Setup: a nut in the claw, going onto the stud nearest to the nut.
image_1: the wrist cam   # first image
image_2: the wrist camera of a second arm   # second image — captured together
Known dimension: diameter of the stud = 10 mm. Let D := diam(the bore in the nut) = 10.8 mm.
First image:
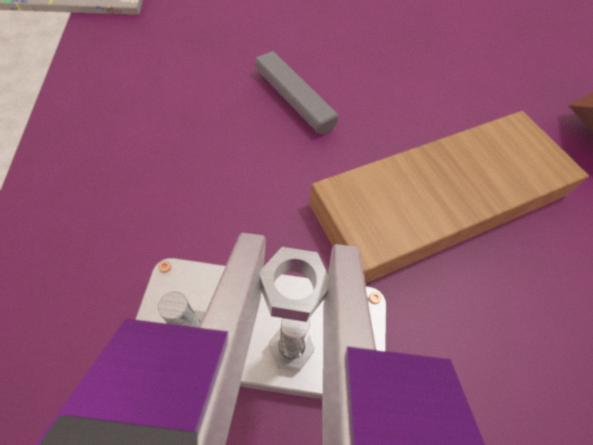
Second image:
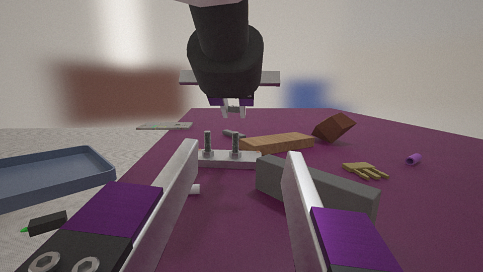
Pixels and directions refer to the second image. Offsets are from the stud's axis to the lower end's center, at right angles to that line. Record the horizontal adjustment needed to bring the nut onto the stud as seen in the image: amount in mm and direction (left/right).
2.2 mm right
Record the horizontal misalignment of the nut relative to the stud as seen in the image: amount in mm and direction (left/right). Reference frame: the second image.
2.2 mm left
